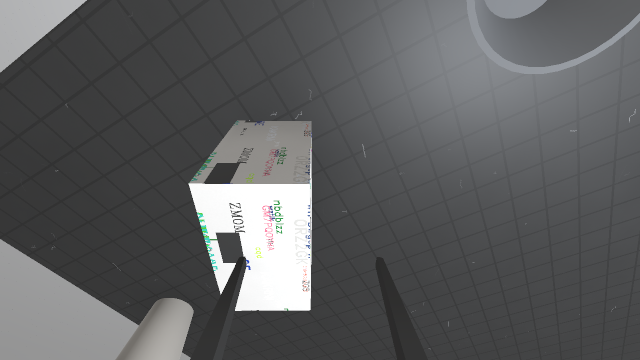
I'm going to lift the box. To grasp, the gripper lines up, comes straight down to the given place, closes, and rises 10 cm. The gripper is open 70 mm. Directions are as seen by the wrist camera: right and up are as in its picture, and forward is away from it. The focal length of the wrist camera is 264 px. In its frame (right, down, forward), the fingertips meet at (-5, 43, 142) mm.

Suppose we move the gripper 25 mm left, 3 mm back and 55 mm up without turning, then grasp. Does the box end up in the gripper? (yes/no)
yes

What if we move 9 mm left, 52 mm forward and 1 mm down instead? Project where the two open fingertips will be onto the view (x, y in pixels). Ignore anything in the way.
(253, 240) and (349, 241)

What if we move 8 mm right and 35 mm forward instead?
(272, 244) and (376, 245)

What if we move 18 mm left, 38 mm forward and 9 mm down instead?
(234, 256) and (337, 257)
